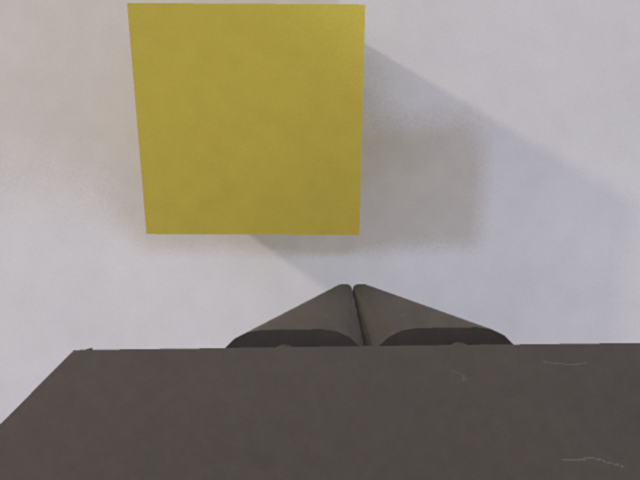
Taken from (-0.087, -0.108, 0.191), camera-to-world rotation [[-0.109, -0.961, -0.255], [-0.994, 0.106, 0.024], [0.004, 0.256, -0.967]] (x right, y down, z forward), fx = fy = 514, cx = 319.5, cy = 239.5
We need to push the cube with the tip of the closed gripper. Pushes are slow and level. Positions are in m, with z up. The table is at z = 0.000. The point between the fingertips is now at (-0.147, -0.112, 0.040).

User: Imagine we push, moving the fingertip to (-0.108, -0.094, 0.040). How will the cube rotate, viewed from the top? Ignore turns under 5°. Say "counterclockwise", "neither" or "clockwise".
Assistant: neither
